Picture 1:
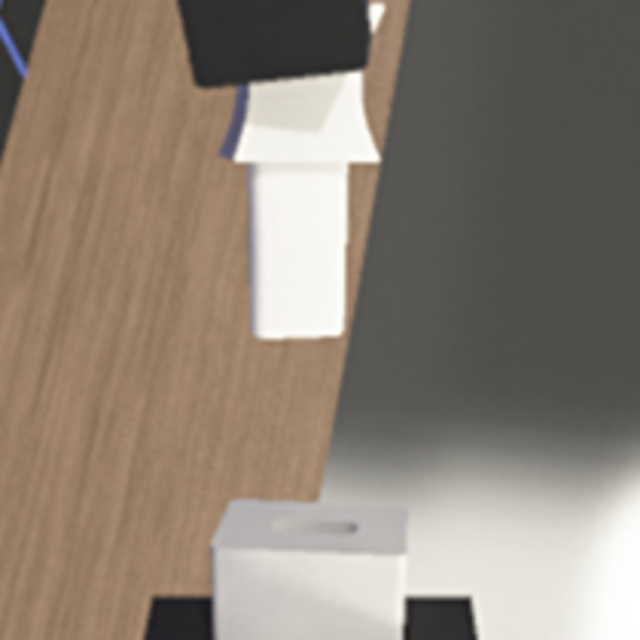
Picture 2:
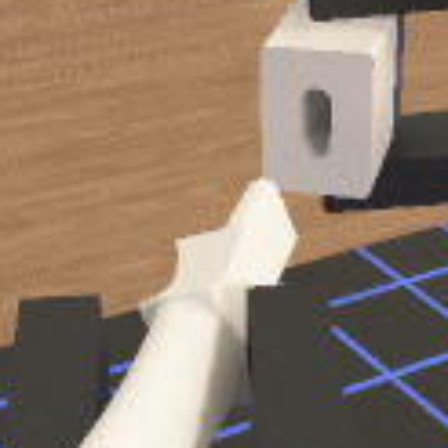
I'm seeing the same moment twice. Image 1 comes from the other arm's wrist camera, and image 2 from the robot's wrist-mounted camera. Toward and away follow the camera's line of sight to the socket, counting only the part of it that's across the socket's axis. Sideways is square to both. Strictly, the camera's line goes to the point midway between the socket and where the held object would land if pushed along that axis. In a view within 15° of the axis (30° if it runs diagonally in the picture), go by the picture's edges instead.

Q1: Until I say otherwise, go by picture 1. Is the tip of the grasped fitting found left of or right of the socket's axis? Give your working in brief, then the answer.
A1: Tip at [296, 333], socket at [313, 526]
Gap along the axis ≈ 25.9 mm
Pushed straight in, it lands at [296, 523]
Its miss has a component of 17.0 px left
Scale that way ≈ 7.3 px/mm
Offset = 17.0 / 7.3 = 2.3 mm
Answer: Left
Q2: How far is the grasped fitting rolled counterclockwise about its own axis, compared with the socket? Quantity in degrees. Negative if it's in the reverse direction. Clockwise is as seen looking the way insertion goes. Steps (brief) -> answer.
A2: Across its tip, its midline runs from [253, 335] to [339, 331]
Matched to the socket, that would run from [252, 331] to [341, 334]
So it's rolled about 21° counterclockwise
Answer: 21
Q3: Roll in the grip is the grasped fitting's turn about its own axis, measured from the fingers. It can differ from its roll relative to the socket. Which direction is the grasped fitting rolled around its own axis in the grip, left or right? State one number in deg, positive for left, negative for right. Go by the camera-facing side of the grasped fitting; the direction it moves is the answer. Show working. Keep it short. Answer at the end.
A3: Across its tip, its midline runs from [253, 335] to [339, 331]
Square in the fingers, that would run from [252, 331] to [341, 334]
So it's rolled about 21° right
Answer: -21
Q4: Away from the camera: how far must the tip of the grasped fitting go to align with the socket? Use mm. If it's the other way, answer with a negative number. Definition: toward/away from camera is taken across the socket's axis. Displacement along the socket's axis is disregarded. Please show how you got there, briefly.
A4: Picture 1: tip at [296, 333], socket at [313, 526]
Picture 2: tip at [272, 213], socket at [315, 124]
Let g be the gap along the axis, d the offset away from picture 1's camera, and s the offset to the right in picture 1
s ≈ -2.3 mm
In picture 1 it looks 24.3 mm out along the axis: 0.93 g + 0.37 d = 24.3
In picture 2 it looks 0.4 mm across the axis (right is positive): -0.87 d - 0.49 s = 0.4
Solving: g = 25.8 mm, d = 0.8 mm
Answer: -0.8
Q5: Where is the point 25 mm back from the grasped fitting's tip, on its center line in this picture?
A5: [297, 114]
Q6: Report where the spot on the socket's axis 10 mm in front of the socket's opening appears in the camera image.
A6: [314, 456]
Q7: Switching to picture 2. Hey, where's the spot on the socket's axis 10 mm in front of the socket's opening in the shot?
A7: [301, 151]
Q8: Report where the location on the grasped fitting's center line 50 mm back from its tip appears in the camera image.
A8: [162, 422]
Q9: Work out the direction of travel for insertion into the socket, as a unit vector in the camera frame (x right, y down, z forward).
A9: [0.29, -0.53, 0.79]
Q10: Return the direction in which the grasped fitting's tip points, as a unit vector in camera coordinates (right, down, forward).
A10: [0.30, -0.53, 0.79]
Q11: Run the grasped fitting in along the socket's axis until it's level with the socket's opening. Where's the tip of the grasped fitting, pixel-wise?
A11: [312, 137]
